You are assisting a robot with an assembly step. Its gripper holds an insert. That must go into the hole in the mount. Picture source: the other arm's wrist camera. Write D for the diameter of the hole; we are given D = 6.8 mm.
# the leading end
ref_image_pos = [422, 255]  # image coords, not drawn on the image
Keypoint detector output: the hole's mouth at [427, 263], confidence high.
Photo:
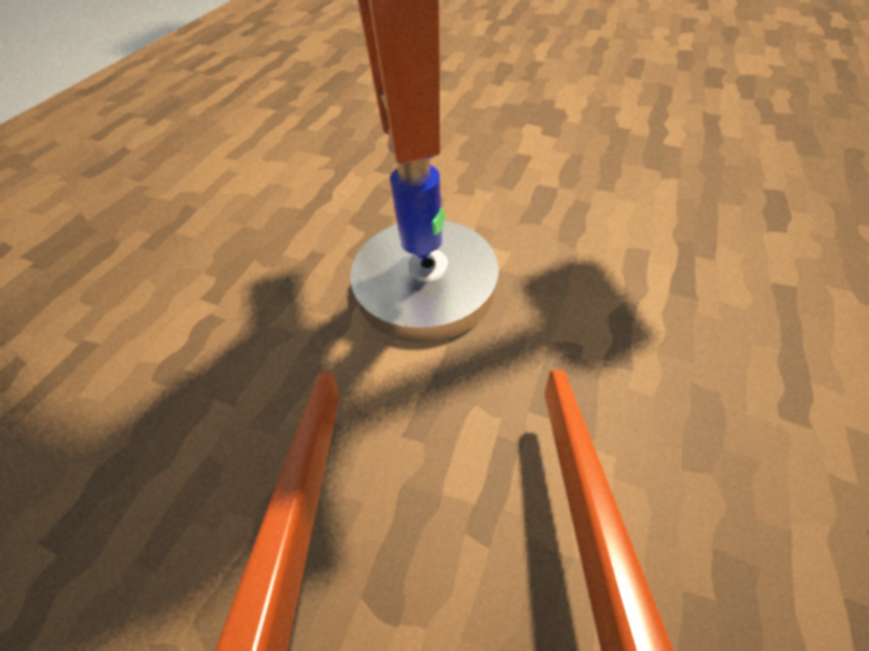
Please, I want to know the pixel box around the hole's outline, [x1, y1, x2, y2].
[420, 257, 435, 268]
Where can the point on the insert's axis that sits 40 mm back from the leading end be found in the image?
[414, 177]
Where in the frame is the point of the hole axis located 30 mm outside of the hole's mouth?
[422, 209]
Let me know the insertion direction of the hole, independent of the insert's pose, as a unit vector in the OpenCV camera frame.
[0.03, 0.59, 0.80]
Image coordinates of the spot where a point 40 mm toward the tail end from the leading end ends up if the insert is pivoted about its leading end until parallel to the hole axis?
[414, 177]
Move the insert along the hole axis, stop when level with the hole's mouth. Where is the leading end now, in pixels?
[423, 258]
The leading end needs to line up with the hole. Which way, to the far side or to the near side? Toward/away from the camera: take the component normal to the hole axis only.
near side
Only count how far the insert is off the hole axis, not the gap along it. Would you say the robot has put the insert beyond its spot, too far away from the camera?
Yes
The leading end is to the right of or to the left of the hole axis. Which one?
left
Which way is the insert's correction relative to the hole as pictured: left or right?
Right
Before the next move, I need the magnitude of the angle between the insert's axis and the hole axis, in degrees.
0.4 degrees
